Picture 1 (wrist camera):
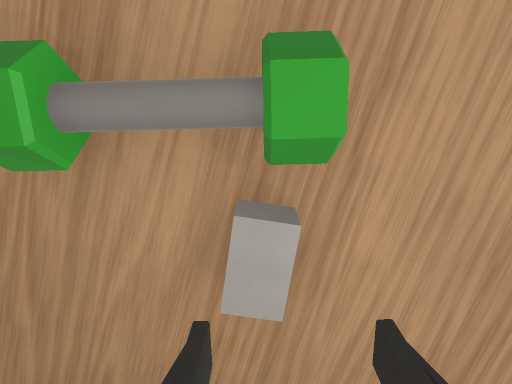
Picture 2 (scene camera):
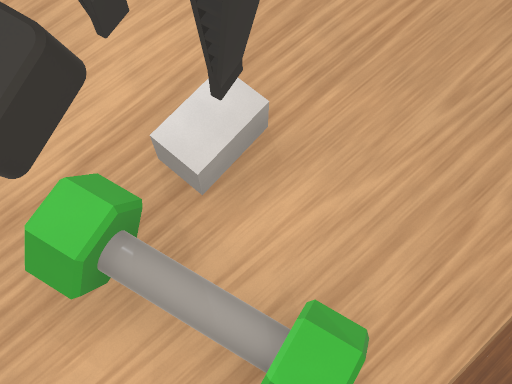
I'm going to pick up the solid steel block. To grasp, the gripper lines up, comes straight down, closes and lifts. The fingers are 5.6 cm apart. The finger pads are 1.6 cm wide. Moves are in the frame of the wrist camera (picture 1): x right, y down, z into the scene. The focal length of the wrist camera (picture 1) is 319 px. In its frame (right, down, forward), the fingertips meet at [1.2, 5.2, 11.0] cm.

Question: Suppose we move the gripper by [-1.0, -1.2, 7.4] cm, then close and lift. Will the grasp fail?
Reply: No

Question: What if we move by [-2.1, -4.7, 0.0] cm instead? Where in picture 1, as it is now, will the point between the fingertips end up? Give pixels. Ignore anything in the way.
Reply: [231, 205]

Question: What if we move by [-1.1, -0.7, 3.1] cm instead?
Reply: [260, 293]
